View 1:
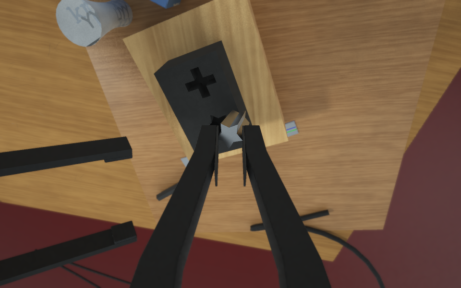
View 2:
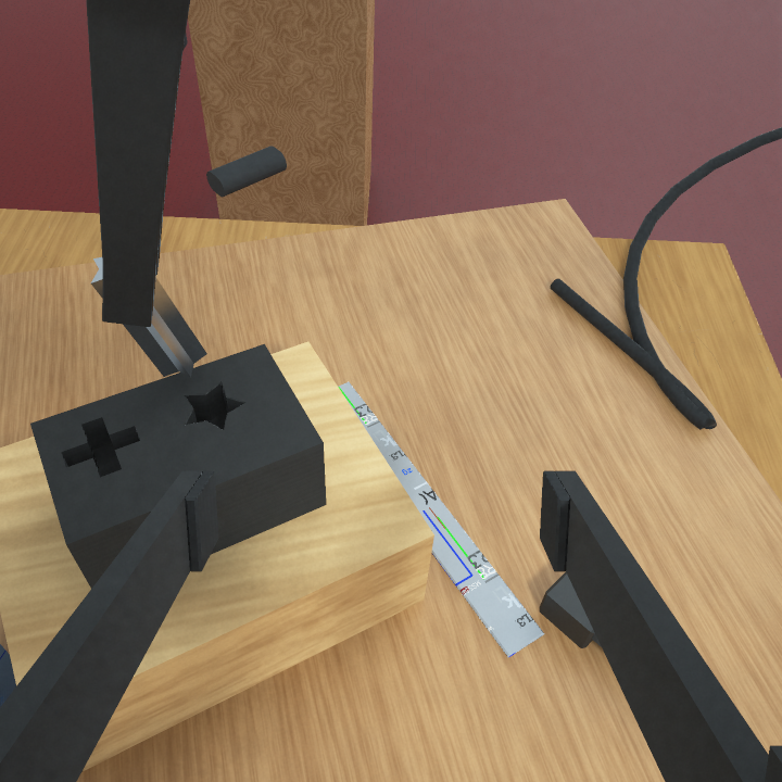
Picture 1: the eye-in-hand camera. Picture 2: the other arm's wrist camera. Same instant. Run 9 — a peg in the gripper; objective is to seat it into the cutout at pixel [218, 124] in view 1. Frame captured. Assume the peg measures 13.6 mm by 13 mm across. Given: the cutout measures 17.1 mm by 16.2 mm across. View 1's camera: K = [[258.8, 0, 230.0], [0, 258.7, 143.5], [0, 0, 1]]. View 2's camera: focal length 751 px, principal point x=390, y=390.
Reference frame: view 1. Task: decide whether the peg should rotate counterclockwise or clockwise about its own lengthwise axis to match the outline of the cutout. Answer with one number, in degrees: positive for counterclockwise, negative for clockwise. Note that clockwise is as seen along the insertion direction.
2
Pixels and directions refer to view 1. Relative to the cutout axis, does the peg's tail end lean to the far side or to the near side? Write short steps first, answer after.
If it were straight, the peg would be seen about 27° from end-on
It's seen about 14° from end-on
Its tail end leans 27 - 14 = 13° to the near side, so its tip points to the far side
Answer: Near side
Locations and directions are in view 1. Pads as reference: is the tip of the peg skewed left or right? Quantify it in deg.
9 deg right
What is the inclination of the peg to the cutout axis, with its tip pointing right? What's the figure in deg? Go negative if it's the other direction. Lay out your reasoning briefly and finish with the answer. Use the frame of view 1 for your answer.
Tip at x=239, y=118
30 mm back along its center line: x=231, y=130
If it were straight, that would be at x=236, y=143
The difference has a component of 6.7 px left
At about 1.86 px/mm, that's 6.7 / 1.86 = 3.6 mm
Its tail end leans asin(3.6 / 30) = 7° that way, so its tip points right
Answer: 7
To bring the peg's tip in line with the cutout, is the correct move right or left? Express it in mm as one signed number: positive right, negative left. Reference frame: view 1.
-12.4
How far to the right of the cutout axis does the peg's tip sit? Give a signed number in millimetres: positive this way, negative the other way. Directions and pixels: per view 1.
12.4
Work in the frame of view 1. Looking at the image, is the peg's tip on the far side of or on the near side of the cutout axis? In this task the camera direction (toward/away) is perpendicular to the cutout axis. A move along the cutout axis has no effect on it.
Near side
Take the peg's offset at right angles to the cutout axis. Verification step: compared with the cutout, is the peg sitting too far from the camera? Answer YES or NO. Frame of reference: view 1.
NO
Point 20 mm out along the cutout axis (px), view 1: x=214, y=140
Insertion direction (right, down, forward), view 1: [0.08, -0.53, 0.84]
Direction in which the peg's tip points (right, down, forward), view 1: [0.16, -0.30, 0.94]
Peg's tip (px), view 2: x=183, y=360
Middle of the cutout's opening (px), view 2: x=211, y=406
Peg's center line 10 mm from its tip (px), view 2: x=167, y=338
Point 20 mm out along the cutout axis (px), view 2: x=200, y=356
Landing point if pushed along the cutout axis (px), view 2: x=186, y=371
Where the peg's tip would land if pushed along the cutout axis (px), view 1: x=239, y=115
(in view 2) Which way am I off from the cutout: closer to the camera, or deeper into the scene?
Deeper into the scene.
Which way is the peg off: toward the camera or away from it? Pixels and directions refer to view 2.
Away from the camera, 15.0 mm.
